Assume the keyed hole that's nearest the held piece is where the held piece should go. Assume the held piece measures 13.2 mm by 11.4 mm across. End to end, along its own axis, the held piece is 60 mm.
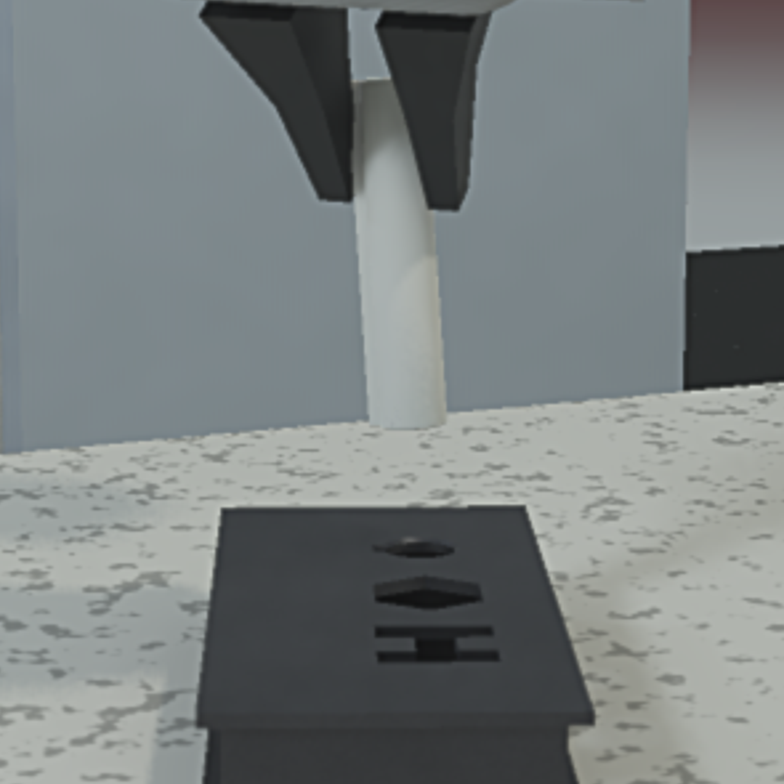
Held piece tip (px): [413, 425]
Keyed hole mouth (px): [420, 547]
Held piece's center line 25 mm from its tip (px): [404, 280]
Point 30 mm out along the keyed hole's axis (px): [420, 377]
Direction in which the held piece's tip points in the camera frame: [0.07, 0.99, 0.09]
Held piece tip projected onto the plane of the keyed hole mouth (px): [413, 546]
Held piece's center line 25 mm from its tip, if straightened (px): [414, 281]
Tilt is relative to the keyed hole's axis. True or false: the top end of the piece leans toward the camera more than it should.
False
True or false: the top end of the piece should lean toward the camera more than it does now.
True
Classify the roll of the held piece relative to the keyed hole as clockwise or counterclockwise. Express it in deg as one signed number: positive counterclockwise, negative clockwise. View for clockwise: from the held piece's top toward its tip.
-19
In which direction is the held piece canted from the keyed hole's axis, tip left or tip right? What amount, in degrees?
4° right
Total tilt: 5°
